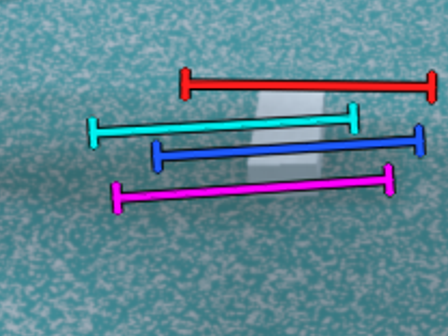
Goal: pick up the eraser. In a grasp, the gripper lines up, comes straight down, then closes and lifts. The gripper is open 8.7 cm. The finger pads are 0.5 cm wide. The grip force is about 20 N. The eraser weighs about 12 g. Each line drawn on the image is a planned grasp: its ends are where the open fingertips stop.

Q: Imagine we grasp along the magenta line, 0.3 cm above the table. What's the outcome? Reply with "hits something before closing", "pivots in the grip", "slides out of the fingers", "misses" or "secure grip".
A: slides out of the fingers
